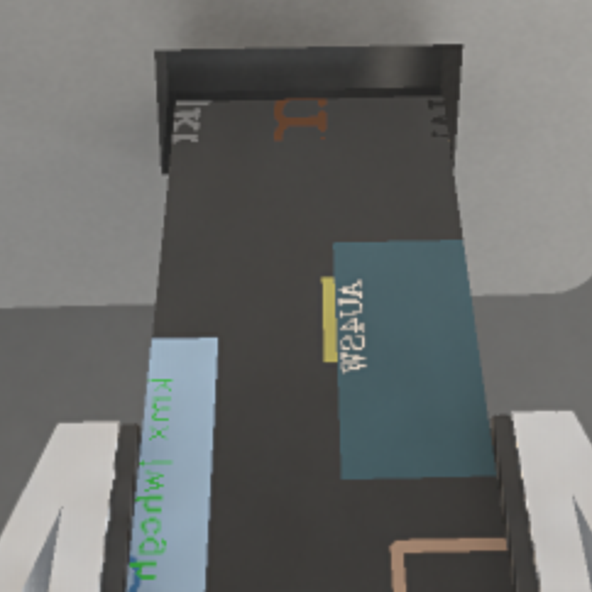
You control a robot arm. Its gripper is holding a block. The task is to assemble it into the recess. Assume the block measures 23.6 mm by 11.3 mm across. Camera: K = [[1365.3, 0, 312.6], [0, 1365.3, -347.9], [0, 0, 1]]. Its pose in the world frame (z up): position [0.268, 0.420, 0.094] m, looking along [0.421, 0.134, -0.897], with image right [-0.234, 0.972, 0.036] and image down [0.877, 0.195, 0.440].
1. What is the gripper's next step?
It's lined up and straight, so push it straight in.
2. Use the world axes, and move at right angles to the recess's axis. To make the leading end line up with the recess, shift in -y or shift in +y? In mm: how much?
0.4 mm -y
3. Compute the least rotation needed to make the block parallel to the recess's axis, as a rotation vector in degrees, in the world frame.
[-1, 0, 0]
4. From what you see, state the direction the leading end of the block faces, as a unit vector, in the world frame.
[0.00, 0.02, -1.00]
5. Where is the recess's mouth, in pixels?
(308, 111)
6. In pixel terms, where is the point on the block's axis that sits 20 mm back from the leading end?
(314, 335)
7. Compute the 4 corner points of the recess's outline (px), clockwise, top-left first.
(154, 50), (463, 44), (454, 168), (161, 175)
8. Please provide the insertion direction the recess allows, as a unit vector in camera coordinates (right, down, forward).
[-0.04, -0.44, 0.90]
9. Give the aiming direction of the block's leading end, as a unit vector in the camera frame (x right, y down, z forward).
[-0.02, -0.43, 0.90]
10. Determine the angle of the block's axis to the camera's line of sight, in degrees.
45
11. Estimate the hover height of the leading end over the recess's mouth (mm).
2.2
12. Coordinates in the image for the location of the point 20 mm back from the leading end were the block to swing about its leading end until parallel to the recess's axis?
(319, 336)
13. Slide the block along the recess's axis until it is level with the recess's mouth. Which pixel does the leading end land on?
(309, 122)
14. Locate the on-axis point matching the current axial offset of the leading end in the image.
(309, 129)
